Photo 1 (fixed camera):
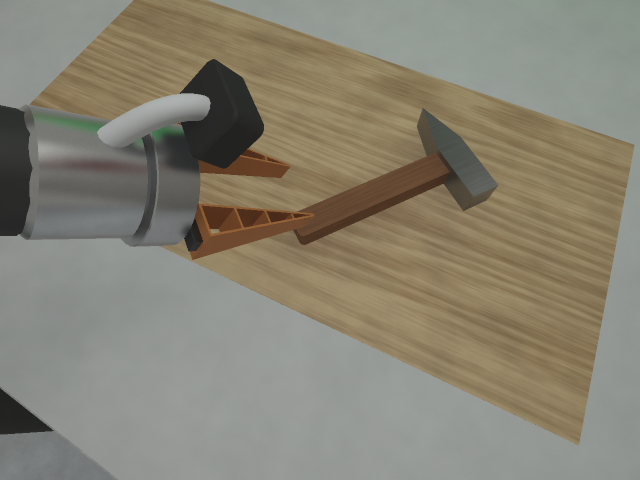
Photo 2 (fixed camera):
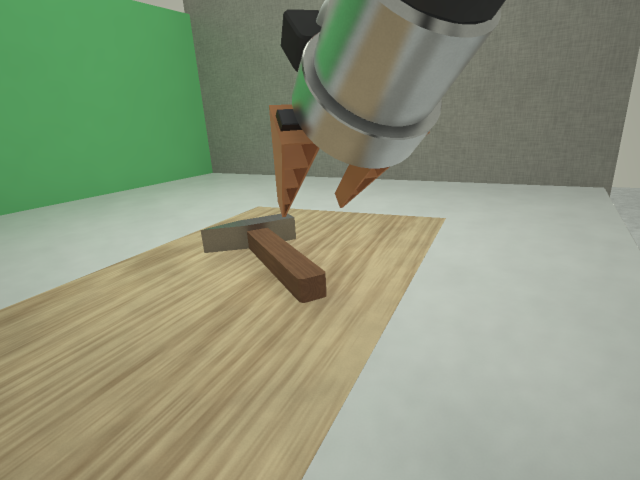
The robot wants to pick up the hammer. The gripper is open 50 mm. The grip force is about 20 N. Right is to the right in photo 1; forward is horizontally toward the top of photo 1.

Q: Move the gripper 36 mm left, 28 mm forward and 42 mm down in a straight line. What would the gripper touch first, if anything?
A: Nothing
